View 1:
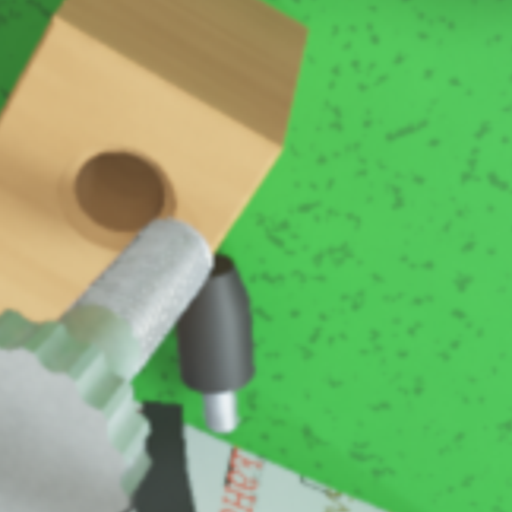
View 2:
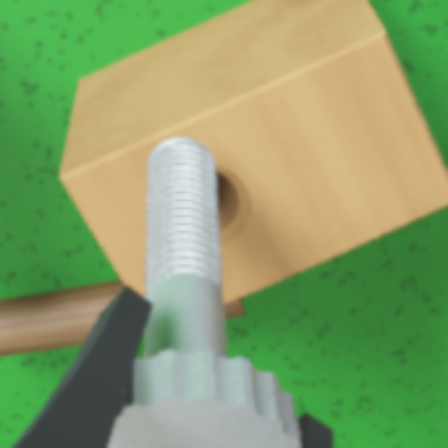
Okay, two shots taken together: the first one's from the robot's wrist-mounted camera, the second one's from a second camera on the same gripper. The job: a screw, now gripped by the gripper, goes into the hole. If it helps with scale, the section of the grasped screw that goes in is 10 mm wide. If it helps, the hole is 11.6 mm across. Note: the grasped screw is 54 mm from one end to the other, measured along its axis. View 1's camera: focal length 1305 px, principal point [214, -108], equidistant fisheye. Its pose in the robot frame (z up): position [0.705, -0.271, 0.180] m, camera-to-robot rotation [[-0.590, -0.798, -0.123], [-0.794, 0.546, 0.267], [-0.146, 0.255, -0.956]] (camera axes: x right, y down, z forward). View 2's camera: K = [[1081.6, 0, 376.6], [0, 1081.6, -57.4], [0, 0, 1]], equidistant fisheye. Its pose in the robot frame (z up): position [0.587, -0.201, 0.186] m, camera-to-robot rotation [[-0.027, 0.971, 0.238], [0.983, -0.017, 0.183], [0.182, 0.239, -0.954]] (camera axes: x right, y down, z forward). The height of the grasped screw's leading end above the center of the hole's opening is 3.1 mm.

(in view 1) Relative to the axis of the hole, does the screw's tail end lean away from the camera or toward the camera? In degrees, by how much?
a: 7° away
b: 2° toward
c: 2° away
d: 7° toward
d

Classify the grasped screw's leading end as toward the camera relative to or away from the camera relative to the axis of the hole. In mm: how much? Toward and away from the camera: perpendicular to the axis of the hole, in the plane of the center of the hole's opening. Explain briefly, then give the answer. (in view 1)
View 1: tip at [172, 255], hole at [116, 198]
View 2: tip at [181, 163], hole at [201, 208]
Let g be the gap along the axis, d the offset away from view 1's camera, and s the offset to the right in view 1
s ≈ 9.0 mm
In view 1 it looks 3.5 mm out along the axis: 0.51 g + 0.86 d - 0.05 s = 3.5
In view 2 it looks -6.6 mm out along the axis: 0.47 g - 0.46 d - 0.75 s = -6.6
Solving: g = 3.0 mm, d = 2.8 mm
Answer: away, 2.8 mm

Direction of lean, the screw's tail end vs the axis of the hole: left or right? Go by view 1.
left
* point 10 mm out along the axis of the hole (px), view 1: [98, 238]
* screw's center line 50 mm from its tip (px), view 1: [13, 442]
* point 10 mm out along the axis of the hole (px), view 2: [204, 240]
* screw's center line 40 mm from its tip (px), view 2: [186, 370]
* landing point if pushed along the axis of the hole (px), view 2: [181, 154]
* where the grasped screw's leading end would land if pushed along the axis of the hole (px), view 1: [177, 243]

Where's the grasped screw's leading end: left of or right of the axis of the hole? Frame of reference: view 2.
left

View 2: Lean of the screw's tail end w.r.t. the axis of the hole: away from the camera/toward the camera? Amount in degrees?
away, 12°

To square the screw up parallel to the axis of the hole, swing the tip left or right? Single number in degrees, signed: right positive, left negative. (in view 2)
-1

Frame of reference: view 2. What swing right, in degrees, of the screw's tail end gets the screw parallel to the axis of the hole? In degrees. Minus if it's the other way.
1
